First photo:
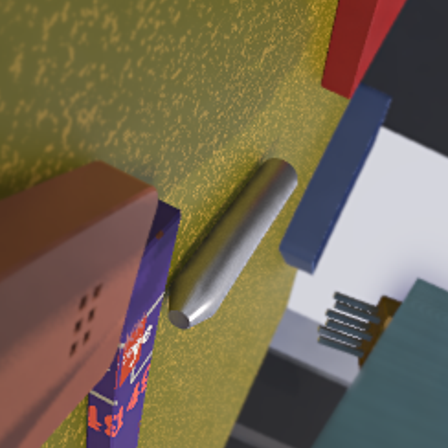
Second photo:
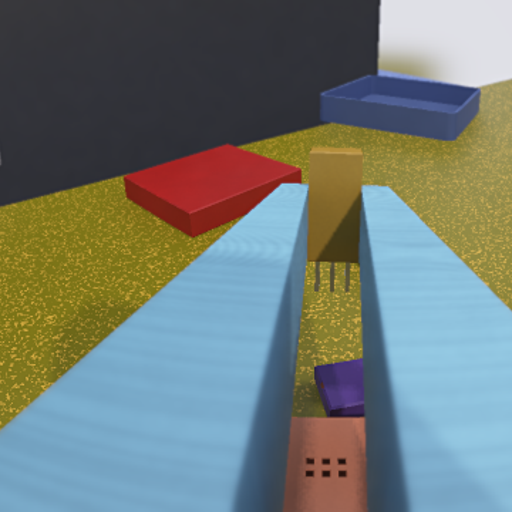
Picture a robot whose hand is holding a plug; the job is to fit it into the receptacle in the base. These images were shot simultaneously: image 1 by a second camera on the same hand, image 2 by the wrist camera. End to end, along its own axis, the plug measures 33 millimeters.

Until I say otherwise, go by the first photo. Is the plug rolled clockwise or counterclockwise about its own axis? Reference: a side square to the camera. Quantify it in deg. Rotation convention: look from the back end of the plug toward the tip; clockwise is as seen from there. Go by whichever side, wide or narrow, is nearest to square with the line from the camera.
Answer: Counterclockwise, 25.8°
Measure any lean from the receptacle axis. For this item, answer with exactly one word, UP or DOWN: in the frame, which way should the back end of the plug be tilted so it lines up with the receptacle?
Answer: DOWN
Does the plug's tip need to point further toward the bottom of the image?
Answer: No
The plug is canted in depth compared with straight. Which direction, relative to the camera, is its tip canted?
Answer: Toward the camera
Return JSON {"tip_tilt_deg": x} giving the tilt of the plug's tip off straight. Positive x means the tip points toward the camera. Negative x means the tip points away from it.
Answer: {"tip_tilt_deg": 10.1}
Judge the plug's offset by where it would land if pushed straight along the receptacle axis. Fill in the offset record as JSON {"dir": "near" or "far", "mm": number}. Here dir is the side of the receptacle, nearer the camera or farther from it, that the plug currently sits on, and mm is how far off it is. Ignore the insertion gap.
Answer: {"dir": "far", "mm": 27.9}
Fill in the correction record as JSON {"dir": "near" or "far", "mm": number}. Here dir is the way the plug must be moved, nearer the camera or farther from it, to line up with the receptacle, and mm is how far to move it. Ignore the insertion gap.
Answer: {"dir": "near", "mm": 27.9}
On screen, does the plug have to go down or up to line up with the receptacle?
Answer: Down
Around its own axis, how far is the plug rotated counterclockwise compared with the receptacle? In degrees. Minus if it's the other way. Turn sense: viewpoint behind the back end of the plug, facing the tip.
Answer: -1.7
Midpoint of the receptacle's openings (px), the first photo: [85, 320]
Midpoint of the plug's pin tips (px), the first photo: [326, 316]
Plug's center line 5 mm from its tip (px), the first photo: [353, 326]
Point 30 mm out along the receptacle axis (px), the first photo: [301, 425]
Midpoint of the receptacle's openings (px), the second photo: [326, 467]
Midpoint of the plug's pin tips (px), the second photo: [332, 288]
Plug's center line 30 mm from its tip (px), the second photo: [336, 163]
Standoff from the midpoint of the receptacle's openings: 27.9 mm
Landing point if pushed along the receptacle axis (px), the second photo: [330, 370]
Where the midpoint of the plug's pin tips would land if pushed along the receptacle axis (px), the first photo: [178, 246]
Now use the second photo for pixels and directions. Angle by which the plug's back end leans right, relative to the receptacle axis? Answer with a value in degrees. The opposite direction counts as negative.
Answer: 0.5
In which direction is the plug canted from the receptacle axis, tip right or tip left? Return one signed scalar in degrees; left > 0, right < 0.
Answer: 0.5
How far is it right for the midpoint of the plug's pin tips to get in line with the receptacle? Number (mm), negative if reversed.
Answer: -0.5
